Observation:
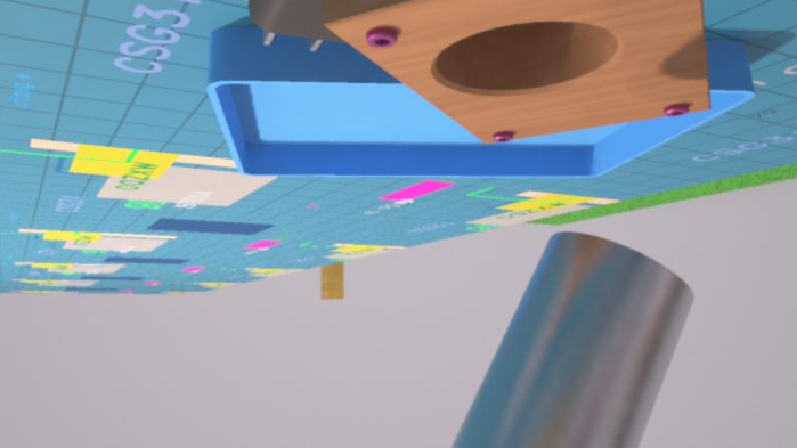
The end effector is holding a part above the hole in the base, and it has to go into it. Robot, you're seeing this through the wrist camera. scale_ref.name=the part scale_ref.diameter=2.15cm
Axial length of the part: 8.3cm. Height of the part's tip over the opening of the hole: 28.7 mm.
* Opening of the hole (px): (524, 63)
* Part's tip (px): (617, 269)
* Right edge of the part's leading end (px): (693, 300)
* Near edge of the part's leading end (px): (628, 247)
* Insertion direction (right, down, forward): [-0.02, -0.96, 0.28]
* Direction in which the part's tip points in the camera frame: [0.49, -0.81, 0.32]
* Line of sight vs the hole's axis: 68 deg
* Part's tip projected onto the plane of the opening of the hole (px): (595, 90)
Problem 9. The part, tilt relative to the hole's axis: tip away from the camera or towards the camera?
Away
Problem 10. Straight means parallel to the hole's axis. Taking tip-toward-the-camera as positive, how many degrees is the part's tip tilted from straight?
-15 degrees
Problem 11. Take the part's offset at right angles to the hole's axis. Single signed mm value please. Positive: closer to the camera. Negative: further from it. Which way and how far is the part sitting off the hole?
-15.6
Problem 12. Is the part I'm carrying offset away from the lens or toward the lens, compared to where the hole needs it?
It's offset away from the lens.
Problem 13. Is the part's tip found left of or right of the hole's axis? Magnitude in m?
Right, 0.0099 m
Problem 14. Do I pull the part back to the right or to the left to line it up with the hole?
left
